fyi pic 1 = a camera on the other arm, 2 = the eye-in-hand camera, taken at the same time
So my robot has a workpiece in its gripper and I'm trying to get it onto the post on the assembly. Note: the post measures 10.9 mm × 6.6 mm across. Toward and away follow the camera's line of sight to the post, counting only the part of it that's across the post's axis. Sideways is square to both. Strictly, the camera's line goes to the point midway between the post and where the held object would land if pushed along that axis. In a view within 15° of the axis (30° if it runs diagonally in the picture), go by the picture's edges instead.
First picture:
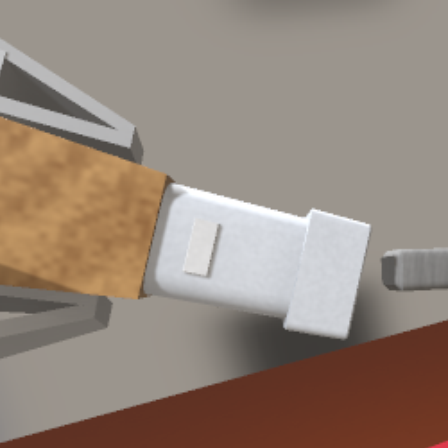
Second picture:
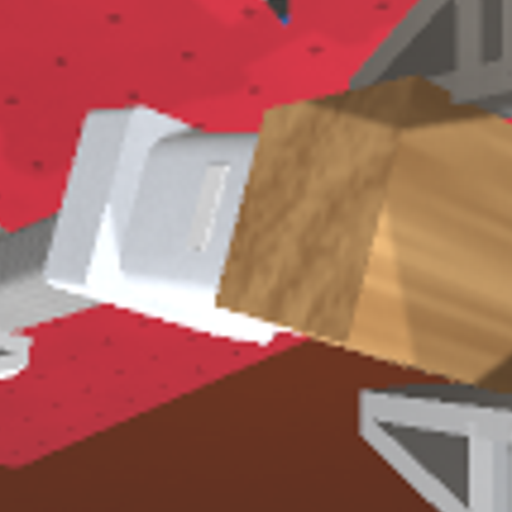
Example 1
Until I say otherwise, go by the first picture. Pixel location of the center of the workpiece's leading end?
(348, 280)
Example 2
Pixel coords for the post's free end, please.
(387, 270)
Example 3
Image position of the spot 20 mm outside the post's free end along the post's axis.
(251, 275)
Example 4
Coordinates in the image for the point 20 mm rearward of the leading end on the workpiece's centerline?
(208, 249)
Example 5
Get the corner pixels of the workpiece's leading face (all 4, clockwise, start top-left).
(349, 233), (373, 224), (347, 341), (329, 324)
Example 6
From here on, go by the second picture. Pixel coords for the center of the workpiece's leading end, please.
(158, 227)
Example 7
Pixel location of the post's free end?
(108, 249)
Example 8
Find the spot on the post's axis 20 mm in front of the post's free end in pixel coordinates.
(233, 203)
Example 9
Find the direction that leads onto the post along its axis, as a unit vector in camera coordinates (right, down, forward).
[-0.64, 0.14, 0.76]
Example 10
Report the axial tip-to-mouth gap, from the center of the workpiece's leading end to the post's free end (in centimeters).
0.61 cm
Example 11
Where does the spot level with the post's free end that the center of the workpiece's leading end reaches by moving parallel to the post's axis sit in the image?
(123, 239)
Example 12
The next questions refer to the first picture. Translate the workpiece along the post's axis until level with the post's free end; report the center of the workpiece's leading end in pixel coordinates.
(386, 279)
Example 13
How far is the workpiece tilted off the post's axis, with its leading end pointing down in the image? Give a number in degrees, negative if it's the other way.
15.2
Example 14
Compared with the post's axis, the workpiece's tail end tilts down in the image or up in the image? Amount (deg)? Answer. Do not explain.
Up, 15.2 degrees
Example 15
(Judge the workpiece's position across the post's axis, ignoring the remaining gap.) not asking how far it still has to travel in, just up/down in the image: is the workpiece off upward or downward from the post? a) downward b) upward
a
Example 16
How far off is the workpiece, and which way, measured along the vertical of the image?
1.4 mm toward the bottom
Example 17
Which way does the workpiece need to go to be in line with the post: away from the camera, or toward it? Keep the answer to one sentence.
It needs to go toward the camera.
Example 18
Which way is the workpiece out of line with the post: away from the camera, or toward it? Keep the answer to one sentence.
It is out of line away from the camera.
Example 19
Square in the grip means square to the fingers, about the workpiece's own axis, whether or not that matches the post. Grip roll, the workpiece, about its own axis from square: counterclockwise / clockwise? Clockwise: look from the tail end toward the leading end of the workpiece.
Clockwise
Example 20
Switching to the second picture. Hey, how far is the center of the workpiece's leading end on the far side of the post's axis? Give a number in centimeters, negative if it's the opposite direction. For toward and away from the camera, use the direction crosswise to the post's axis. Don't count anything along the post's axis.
0.21
